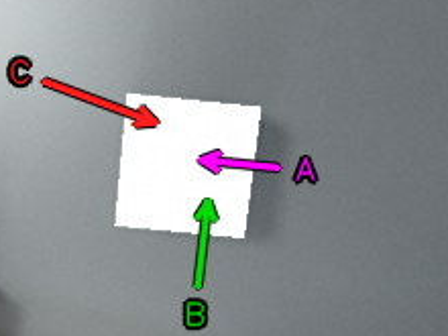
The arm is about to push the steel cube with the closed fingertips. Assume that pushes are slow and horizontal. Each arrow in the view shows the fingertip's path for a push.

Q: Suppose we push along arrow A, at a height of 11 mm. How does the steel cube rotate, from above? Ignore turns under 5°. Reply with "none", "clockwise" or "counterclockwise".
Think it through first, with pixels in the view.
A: The push goes from [277, 167] to [201, 160].
In the view, it goes mostly left.
The center of mass is at [183, 160].
The push's line passes through the center of mass.
Pushing left, through the center of mass, slides it with almost no turn.
Answer: none
